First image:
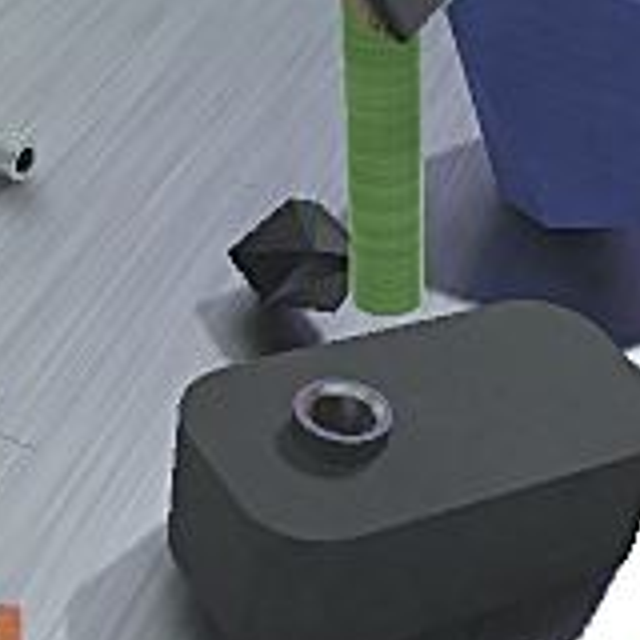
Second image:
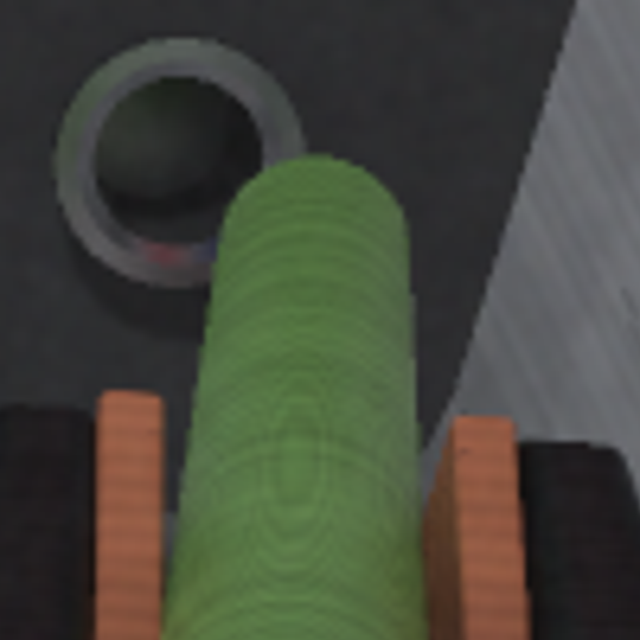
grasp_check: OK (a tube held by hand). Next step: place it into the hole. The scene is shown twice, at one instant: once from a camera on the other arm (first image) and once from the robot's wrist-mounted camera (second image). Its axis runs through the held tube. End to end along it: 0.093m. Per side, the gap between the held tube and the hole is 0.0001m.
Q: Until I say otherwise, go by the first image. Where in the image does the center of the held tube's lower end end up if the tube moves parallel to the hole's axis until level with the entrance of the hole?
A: (361, 431)
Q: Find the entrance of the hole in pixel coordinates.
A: (343, 409)
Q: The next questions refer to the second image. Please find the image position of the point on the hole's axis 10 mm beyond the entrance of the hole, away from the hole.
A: (193, 186)
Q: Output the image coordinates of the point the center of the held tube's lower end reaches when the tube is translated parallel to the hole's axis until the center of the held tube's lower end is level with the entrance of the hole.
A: (266, 187)
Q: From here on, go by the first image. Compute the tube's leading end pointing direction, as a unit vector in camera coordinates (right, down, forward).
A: [0.11, 0.68, 0.72]
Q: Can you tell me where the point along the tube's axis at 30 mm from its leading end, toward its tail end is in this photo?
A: (383, 99)
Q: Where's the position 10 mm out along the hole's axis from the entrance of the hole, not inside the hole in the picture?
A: (352, 355)
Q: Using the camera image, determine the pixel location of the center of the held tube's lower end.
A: (387, 296)
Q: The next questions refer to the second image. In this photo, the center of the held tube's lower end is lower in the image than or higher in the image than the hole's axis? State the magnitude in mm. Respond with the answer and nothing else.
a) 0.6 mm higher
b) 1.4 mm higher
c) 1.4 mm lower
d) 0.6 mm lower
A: c
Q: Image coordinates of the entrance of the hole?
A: (179, 163)
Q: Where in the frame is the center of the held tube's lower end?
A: (313, 248)
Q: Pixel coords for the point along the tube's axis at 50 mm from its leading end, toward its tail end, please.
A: (297, 564)
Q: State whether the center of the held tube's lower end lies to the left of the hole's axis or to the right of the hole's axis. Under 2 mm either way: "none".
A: Right
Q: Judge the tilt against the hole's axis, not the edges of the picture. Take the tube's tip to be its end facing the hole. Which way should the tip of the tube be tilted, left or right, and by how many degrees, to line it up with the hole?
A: Left, 7 degrees
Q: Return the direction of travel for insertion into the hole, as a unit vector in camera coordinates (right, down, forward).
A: [0.02, -0.22, 0.98]
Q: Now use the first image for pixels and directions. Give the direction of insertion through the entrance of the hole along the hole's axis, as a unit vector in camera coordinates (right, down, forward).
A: [-0.05, 0.66, 0.75]
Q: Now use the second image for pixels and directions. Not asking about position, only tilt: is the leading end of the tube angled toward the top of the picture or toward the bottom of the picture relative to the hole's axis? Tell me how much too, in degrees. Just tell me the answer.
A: Up, 6°
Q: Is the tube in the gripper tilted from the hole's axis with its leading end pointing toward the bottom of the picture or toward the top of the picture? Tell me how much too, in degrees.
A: Up, 6°
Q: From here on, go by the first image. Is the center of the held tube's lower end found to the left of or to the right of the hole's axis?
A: Right
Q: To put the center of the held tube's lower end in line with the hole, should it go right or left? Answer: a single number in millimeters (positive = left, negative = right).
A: 3.2
